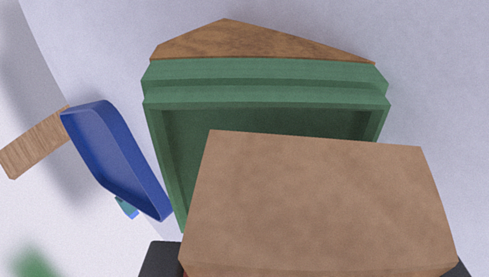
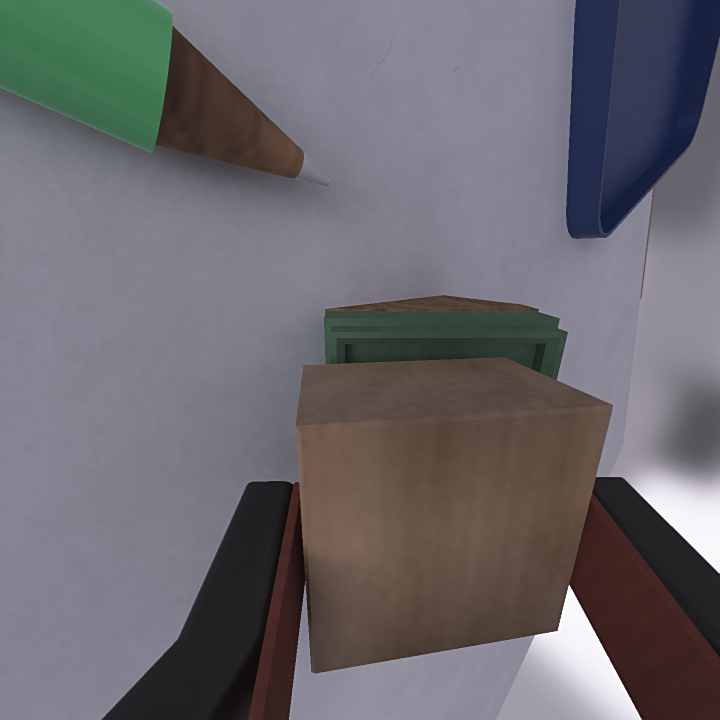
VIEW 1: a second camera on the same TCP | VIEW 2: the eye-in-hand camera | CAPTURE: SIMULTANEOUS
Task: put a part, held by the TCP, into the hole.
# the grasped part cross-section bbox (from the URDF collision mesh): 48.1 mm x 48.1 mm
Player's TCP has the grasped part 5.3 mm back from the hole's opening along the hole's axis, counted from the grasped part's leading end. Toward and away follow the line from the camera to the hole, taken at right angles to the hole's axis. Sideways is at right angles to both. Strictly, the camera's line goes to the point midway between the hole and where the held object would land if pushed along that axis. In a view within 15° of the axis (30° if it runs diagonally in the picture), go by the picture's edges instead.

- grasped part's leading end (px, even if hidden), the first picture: (304,198)
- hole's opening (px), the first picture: (264,186)
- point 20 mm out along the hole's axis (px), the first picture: (270,249)
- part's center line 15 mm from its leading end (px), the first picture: (305,248)
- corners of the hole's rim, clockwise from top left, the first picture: (159,115), (375,116), (327,226), (188,229)
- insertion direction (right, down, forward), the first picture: [-0.02, -0.67, 0.74]
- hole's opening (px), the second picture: (439,435)
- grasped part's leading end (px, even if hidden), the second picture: (403,450)
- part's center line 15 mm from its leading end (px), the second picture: (423,490)
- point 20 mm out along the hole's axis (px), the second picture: (465,489)
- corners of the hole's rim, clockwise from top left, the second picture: (344,346), (551,345), (515,508), (346,510)
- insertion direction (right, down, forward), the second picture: [-0.02, -0.32, 0.95]
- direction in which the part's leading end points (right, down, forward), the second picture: [-0.14, -0.27, 0.95]
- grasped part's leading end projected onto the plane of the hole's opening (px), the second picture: (400,438)
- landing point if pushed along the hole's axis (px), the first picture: (301,183)
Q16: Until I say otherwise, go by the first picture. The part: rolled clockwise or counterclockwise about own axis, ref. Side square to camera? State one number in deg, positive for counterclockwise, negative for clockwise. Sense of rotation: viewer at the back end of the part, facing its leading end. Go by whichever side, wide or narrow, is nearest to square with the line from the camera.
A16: -12
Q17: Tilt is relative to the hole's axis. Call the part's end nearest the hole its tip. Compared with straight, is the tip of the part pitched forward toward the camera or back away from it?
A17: The tip is pitched forward toward the camera.
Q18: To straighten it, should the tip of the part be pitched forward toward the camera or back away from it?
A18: The tip should be pitched back away from the camera.
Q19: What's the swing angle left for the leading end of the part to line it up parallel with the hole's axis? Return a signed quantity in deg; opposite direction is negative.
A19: 7
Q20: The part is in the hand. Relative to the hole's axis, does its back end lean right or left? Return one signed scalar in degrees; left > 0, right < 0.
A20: 7
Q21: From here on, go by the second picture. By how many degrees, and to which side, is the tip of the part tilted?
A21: 7° to the left
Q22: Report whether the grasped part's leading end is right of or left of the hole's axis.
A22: left
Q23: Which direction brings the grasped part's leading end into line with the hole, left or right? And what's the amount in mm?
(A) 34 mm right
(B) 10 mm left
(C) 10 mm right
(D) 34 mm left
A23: C
